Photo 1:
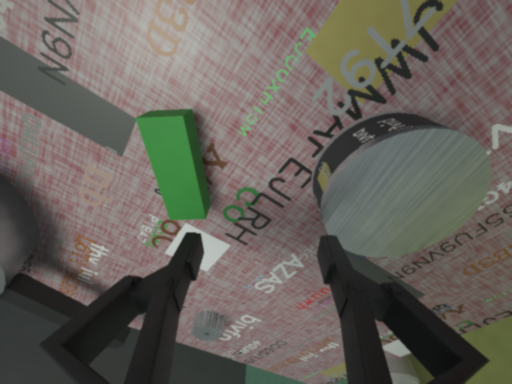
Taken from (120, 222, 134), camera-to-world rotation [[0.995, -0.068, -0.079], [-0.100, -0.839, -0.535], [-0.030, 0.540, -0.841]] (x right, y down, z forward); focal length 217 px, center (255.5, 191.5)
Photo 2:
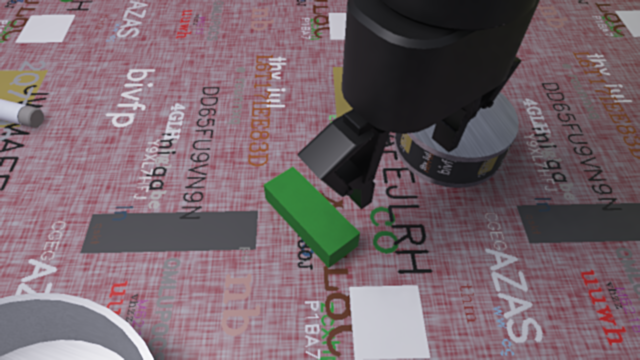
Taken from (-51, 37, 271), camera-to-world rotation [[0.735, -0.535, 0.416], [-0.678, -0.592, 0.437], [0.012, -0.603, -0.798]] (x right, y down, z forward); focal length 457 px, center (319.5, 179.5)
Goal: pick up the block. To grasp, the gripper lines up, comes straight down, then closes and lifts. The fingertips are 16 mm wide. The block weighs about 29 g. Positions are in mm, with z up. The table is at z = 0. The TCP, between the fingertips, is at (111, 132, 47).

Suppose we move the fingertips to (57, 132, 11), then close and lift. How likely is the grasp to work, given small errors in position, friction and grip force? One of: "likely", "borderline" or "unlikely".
likely

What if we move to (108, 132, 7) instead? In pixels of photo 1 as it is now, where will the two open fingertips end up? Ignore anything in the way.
(212, 202) and (302, 203)

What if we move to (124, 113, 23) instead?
(235, 234) and (329, 236)

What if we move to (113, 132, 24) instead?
(215, 216) and (314, 218)

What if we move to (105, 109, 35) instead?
(206, 254) and (303, 256)

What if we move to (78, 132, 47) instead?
(147, 245) and (259, 248)

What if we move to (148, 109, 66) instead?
(272, 294) and (395, 298)
